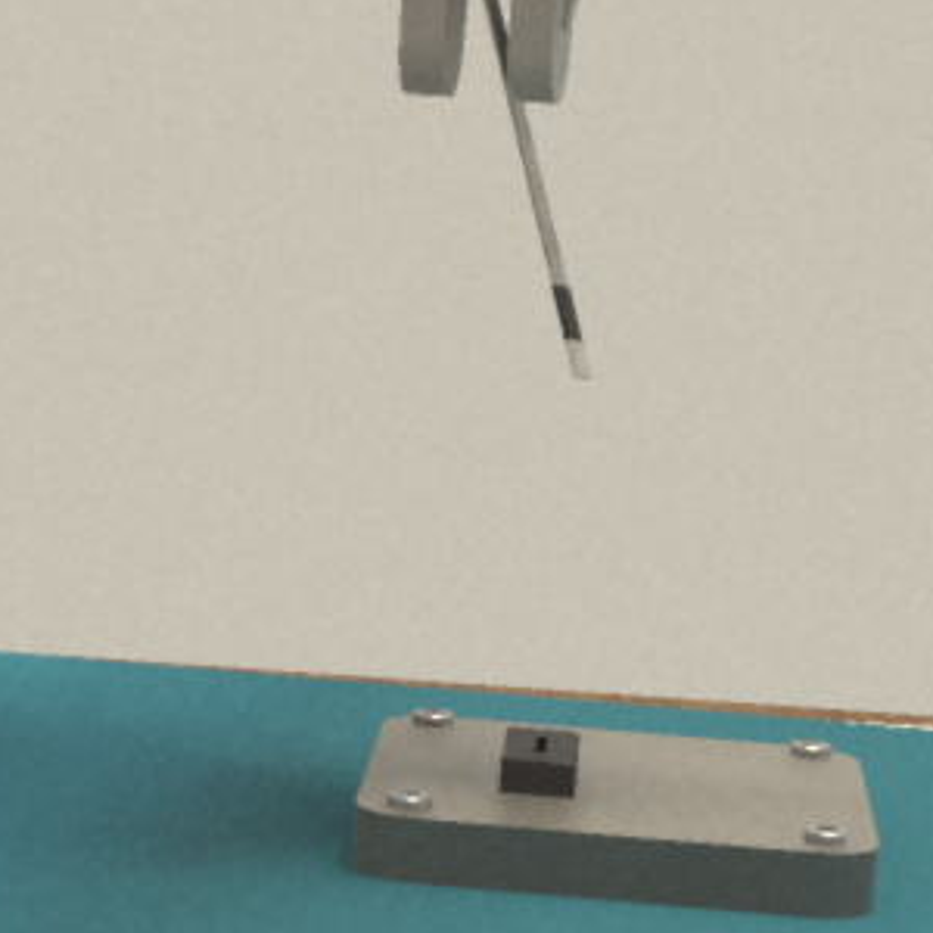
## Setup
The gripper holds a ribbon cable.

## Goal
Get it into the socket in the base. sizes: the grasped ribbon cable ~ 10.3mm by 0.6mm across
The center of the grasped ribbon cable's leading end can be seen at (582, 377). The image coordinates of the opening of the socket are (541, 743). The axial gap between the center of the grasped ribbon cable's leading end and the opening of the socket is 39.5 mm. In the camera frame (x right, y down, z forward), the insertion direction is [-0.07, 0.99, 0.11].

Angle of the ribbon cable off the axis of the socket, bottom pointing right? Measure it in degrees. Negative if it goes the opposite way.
18
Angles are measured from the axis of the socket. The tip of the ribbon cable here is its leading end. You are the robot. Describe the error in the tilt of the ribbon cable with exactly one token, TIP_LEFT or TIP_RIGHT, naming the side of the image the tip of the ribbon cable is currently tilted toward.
TIP_RIGHT
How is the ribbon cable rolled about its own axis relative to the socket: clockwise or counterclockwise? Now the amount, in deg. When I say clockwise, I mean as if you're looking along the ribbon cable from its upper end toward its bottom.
6° clockwise
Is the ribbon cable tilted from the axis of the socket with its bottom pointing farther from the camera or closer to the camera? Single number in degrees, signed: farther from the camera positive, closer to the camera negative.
-9
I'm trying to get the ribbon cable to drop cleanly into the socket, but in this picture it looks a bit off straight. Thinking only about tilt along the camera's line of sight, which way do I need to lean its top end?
Toward the camera
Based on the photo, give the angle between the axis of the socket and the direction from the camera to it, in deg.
80
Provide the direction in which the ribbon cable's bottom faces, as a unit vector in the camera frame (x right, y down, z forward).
[0.23, 0.97, -0.05]
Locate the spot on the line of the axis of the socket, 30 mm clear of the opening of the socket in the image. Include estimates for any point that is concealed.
(563, 466)
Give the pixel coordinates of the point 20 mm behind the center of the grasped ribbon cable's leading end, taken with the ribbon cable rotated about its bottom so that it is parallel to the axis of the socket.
(597, 190)
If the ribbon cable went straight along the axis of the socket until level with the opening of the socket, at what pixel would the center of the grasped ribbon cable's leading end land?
(553, 741)
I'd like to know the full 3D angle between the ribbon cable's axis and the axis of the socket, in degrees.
20
